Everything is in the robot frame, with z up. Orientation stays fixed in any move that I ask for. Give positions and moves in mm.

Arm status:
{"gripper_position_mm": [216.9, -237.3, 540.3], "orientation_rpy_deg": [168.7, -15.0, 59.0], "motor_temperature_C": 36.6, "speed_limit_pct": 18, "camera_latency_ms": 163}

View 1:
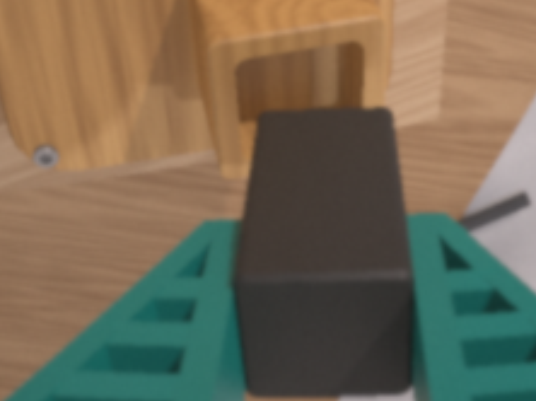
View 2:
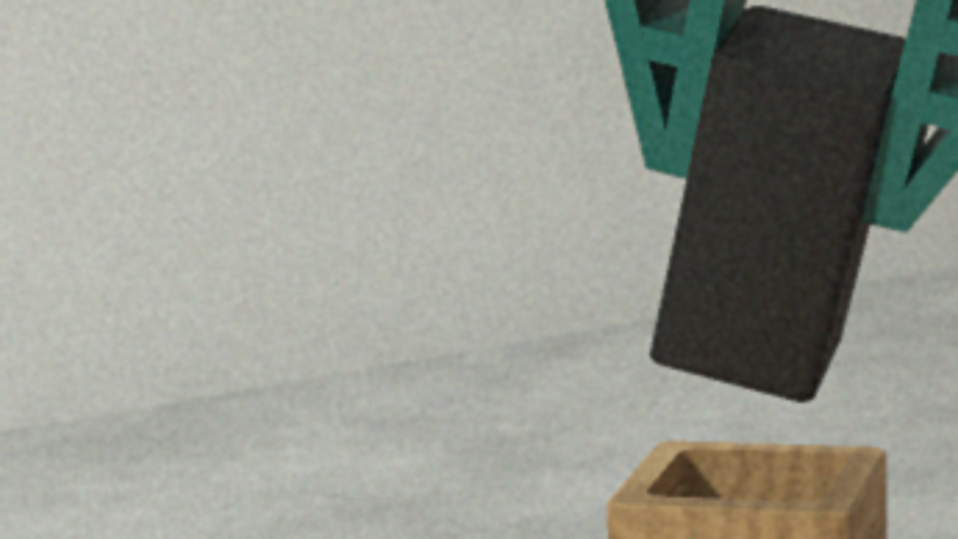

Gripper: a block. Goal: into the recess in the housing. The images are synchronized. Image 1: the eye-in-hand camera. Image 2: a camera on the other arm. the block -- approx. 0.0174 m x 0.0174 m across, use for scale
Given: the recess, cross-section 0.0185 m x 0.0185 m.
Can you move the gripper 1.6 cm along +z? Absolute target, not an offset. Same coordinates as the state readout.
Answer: [216.9, -237.3, 556.3]
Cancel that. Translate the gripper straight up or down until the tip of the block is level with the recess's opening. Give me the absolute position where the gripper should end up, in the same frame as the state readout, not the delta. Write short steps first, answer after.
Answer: Now at [216.9, -237.3, 540.3]
Move by [0.0, 0.0, -13.4]
x: 216.9 + 0.0 = 216.9
y: -237.3 + 0.0 = -237.3
z: 540.3 - 13.4 = 526.9
Answer: [216.9, -237.3, 526.9]
